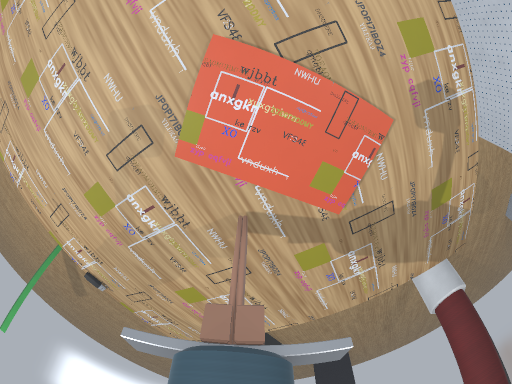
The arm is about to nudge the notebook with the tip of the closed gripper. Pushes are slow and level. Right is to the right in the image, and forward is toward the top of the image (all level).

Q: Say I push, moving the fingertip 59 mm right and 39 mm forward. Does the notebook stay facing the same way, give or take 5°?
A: No

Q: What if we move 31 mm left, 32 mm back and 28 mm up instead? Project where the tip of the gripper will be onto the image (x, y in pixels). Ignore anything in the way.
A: [205, 277]

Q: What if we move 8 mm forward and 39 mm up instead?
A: [239, 254]
